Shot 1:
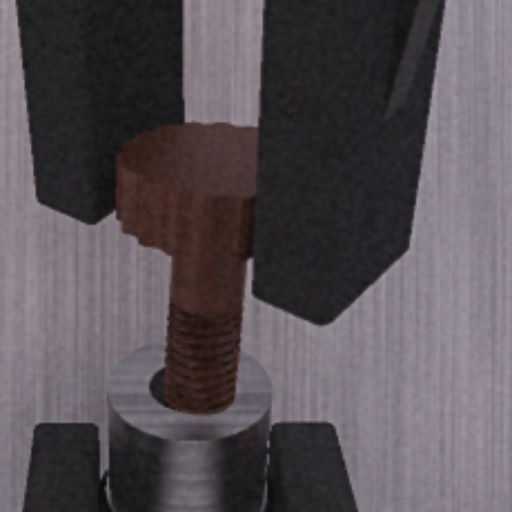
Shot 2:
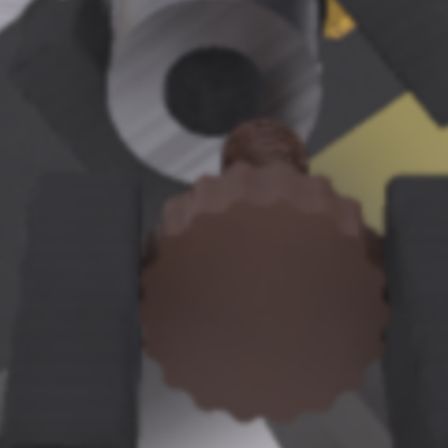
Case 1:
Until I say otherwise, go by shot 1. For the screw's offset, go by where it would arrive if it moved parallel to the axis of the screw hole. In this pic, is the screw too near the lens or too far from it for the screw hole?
Too near
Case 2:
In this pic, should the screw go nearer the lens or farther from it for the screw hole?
Farther
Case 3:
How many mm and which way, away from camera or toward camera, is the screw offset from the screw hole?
6 mm toward the camera.
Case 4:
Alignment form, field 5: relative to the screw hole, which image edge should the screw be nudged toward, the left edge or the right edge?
Left edge
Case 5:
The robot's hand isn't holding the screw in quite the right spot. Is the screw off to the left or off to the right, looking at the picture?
It's off to the right.
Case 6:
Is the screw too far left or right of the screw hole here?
right
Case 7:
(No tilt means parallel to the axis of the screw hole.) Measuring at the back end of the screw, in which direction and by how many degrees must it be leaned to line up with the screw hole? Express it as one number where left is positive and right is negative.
+2°
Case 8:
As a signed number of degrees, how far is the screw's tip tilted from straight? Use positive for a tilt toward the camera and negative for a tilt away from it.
+5°
